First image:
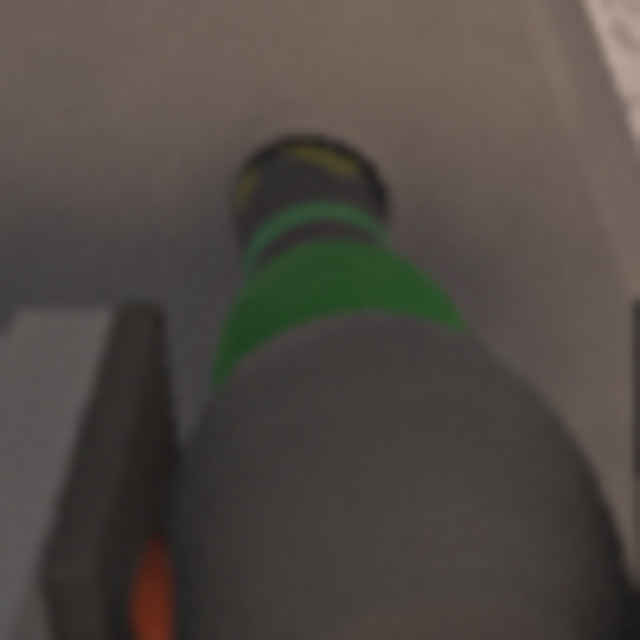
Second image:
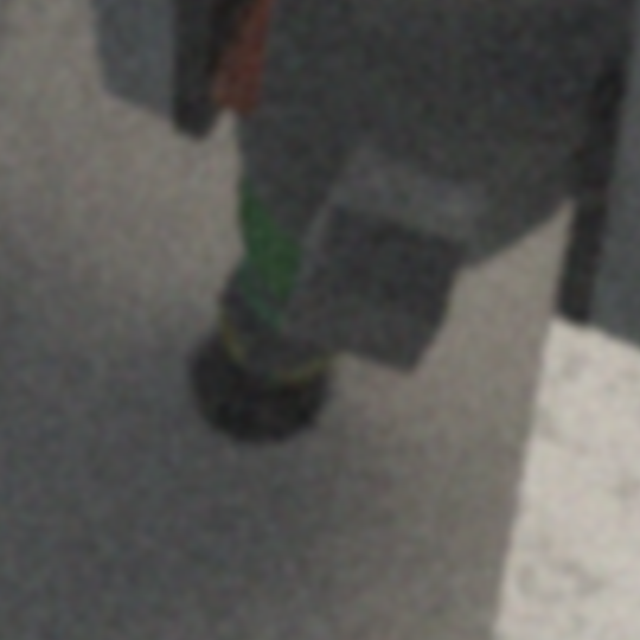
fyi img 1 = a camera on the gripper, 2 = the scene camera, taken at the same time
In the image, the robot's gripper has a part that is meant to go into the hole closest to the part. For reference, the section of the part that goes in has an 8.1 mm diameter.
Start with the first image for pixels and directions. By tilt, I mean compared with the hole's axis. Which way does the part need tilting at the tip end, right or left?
Right
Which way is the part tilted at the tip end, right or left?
Left
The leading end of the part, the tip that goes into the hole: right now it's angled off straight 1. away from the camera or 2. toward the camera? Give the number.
1
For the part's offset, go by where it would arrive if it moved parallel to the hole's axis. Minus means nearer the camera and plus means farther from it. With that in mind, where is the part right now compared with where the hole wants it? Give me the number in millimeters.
-2 mm
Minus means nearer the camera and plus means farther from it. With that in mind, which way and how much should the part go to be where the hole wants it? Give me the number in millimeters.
+2 mm
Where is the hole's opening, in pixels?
(312, 207)
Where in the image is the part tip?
(305, 209)
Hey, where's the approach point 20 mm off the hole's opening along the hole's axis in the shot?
(278, 389)
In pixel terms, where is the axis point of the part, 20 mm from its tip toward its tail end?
(348, 389)
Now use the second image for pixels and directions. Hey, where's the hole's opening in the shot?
(259, 378)
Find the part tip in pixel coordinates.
(281, 320)
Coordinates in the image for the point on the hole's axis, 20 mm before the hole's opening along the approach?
(271, 225)
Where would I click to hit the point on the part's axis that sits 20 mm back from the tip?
(357, 192)
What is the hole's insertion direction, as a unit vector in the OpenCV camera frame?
[0.05, 0.45, 0.89]
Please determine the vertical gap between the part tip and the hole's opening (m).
0.004
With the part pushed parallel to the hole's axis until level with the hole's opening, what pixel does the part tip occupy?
(279, 352)
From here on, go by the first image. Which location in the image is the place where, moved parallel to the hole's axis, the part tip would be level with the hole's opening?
(312, 173)
